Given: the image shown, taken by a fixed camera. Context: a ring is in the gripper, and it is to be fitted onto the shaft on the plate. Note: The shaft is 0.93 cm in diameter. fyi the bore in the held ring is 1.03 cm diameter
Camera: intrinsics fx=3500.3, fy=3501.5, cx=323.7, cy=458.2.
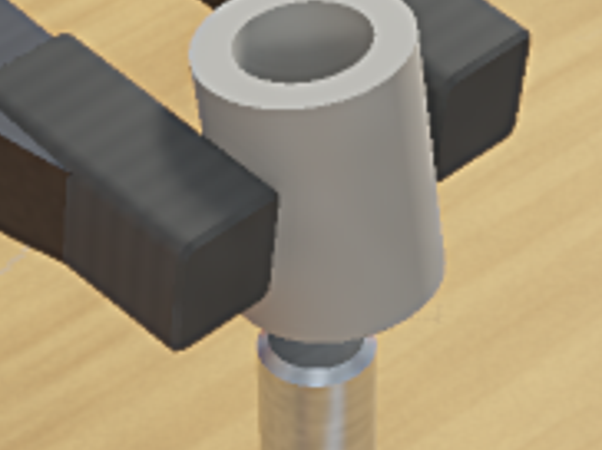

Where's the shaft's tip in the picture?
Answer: [316, 336]
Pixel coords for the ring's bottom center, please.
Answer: [337, 276]
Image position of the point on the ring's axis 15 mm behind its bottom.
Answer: [313, 113]
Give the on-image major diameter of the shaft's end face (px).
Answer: 97
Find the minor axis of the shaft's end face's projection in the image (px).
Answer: 66
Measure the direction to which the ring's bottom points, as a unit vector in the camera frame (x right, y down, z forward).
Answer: [0.12, 0.75, 0.65]
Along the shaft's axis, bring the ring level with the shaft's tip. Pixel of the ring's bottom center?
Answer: [337, 352]
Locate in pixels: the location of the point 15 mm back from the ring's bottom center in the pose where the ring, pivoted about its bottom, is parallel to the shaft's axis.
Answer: [336, 121]
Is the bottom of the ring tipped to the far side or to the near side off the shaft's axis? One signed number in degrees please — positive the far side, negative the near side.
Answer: -4.1
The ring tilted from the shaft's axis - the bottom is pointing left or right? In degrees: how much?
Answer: 6.3 degrees right
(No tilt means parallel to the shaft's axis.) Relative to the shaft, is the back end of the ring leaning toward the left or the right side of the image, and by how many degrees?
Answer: Toward the left side, 6.3 degrees
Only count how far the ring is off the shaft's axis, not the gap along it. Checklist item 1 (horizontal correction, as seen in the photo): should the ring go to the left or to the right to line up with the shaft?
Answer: Left
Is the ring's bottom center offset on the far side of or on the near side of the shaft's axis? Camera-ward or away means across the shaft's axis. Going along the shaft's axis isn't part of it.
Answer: near side
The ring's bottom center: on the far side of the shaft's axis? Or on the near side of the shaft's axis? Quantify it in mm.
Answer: 2 mm to the near side
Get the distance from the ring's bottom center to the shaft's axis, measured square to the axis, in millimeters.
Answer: 2
